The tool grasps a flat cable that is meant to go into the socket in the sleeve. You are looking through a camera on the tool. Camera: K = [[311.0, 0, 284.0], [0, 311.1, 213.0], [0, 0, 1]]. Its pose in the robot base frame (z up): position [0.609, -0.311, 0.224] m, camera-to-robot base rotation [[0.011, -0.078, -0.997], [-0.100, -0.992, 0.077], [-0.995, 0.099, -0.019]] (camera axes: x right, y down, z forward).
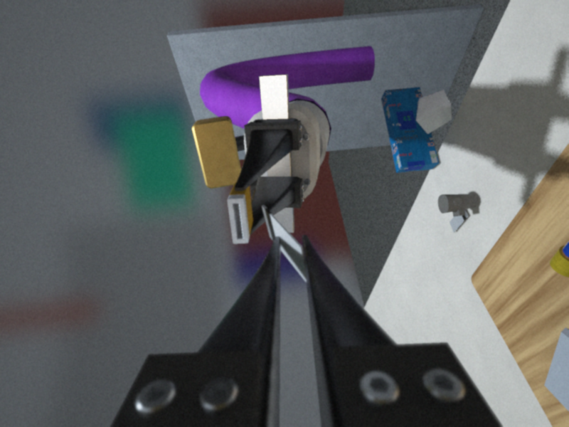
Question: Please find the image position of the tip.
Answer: (266, 221)

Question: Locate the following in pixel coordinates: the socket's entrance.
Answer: (238, 221)

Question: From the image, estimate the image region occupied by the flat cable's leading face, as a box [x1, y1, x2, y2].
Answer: [261, 204, 272, 236]

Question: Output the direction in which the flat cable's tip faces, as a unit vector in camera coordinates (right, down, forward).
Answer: [-0.37, -0.36, 0.86]

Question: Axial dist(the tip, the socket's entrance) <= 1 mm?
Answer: yes

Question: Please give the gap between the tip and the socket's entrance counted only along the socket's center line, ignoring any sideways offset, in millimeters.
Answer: 1

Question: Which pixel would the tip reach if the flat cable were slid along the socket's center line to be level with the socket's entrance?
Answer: (267, 220)

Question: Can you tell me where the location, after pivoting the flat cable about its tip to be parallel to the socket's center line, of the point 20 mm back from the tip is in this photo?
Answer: (264, 243)

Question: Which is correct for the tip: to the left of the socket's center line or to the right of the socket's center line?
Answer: right

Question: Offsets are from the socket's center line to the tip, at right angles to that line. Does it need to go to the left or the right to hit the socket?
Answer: left

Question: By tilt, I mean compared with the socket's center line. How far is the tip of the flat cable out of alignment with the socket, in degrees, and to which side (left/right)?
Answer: 20 degrees, left

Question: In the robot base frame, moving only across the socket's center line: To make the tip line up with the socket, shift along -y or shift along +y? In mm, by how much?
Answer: 1 mm +y

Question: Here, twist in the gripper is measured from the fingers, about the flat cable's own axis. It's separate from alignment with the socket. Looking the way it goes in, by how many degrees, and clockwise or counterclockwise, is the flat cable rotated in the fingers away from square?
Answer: It's rotated 9° counterclockwise away from square.

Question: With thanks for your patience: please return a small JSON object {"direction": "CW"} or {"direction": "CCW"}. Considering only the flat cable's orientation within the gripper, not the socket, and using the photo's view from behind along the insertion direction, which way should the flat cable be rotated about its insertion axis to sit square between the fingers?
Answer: {"direction": "CW"}

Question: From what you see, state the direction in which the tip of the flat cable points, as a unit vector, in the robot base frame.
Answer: [-0.83, 0.45, 0.31]

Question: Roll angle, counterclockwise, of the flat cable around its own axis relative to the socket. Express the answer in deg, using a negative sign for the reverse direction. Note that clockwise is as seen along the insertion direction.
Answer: 9

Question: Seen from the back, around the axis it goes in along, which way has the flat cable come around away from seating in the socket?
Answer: Counterclockwise

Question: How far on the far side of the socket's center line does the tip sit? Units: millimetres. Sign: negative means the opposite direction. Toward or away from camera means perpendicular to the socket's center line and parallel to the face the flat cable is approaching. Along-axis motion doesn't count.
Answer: -4

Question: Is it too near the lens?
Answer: Yes

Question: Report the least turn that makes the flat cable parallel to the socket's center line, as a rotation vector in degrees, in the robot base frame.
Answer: [-10, -19, 0]

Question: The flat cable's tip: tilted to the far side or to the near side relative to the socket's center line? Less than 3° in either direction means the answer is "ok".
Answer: far side

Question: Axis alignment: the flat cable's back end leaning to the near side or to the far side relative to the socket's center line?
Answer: near side

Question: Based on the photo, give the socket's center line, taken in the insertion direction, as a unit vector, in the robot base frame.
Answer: [-0.88, 0.47, -0.05]
